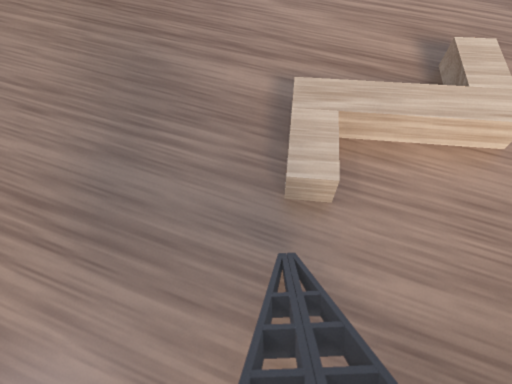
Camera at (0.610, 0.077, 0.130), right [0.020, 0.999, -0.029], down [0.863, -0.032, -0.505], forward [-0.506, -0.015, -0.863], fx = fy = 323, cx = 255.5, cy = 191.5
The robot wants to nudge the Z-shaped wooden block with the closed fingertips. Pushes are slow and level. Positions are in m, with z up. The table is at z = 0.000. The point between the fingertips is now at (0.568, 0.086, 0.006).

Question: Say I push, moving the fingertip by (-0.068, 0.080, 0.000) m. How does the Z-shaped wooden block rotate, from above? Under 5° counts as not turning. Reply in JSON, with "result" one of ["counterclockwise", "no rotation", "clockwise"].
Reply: {"result": "counterclockwise"}

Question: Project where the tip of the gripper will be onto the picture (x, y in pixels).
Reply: (438, 122)

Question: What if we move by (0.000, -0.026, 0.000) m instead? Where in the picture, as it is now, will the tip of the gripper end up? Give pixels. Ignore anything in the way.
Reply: (222, 260)

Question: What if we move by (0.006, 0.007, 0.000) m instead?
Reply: (306, 272)
